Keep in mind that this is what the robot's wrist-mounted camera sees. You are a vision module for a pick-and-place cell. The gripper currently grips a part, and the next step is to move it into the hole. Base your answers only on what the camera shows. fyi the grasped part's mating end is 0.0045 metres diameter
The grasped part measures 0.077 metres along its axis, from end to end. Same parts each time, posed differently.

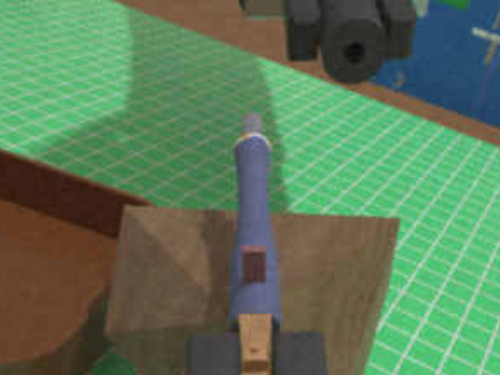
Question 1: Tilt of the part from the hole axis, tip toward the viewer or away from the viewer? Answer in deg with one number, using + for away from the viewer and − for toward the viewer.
-1

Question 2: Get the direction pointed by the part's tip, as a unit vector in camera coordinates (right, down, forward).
[-0.01, -0.77, 0.64]

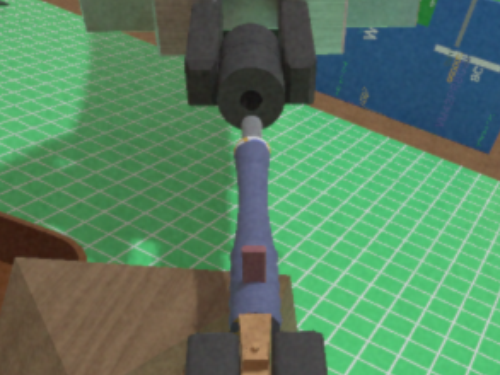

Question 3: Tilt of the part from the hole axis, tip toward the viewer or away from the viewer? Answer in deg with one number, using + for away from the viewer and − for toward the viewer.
0

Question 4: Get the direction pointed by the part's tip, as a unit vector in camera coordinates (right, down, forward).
[-0.01, -0.76, 0.65]

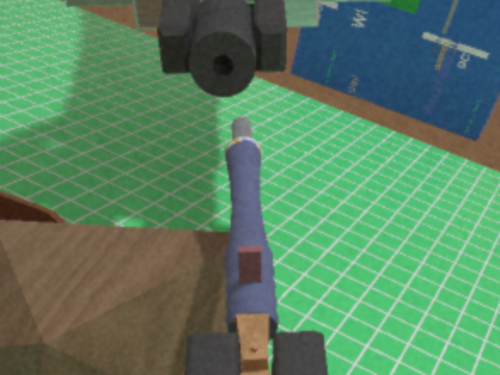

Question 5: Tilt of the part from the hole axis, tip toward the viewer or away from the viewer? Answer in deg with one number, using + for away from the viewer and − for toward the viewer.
0

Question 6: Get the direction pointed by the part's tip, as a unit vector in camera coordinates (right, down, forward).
[-0.04, -0.76, 0.65]

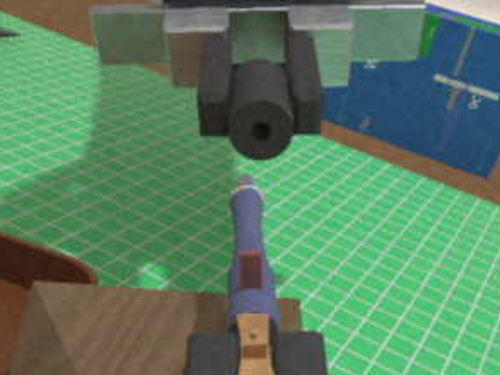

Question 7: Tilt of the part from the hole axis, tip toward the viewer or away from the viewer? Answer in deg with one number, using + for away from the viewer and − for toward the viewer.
11

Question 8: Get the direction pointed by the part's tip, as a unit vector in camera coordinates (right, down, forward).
[-0.03, -0.60, 0.80]

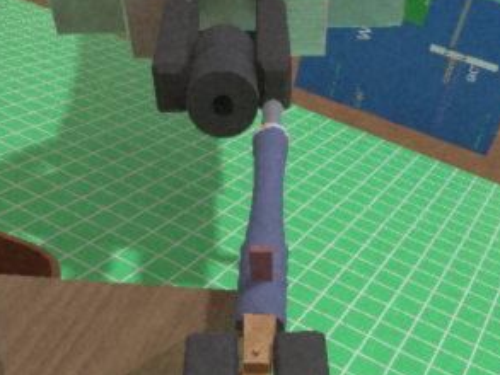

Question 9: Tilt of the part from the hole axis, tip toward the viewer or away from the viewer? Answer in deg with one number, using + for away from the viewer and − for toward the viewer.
-3

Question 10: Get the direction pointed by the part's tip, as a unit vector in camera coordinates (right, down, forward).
[0.05, -0.80, 0.60]

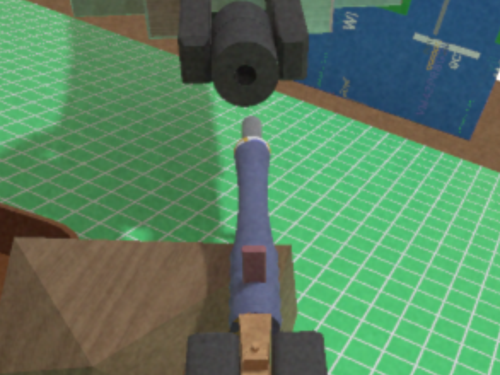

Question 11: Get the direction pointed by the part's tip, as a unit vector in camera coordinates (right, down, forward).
[-0.01, -0.76, 0.65]

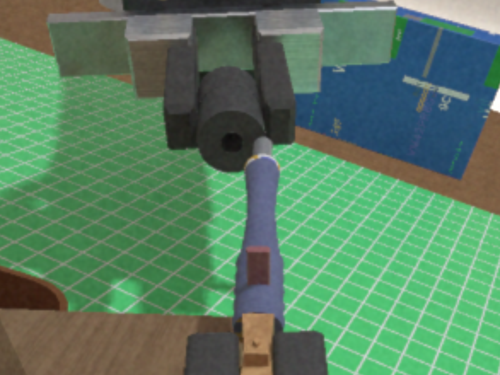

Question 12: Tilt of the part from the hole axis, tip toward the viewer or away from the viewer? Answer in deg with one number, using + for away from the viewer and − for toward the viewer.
3

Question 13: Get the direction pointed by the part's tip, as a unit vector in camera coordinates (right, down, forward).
[0.02, -0.71, 0.71]

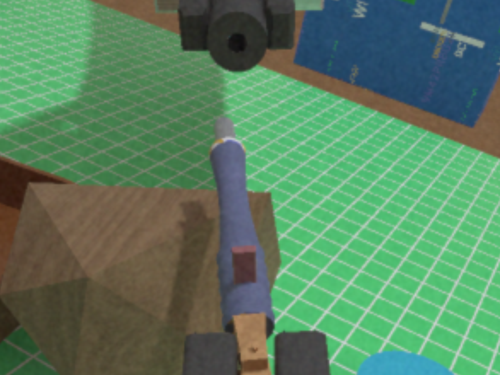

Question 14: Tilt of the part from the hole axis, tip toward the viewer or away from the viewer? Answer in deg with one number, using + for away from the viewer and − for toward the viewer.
1

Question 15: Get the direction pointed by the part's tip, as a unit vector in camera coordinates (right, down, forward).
[-0.10, -0.76, 0.65]
